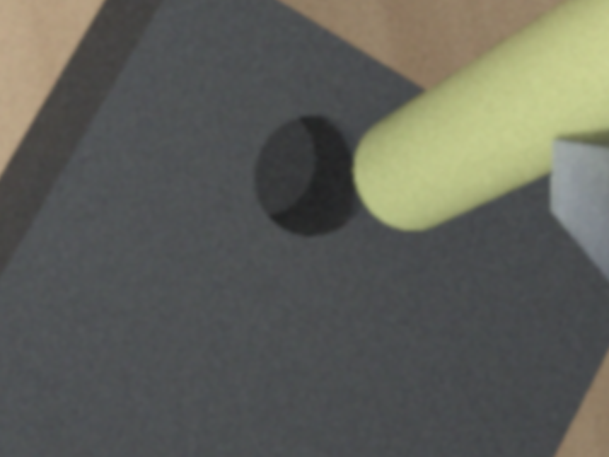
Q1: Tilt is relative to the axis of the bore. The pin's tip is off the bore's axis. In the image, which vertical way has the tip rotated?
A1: Down
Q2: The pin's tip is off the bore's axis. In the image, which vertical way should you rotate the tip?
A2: Up
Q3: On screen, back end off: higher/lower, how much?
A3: Higher, 15°
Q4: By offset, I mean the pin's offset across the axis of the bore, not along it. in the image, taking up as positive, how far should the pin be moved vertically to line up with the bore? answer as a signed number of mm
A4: -2.6 mm
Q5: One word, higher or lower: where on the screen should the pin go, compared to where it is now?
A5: lower
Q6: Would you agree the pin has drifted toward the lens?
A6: No
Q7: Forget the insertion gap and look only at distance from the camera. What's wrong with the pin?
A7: Too far from the camera.
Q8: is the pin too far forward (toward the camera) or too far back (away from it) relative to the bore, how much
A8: too far back, 7.5 mm
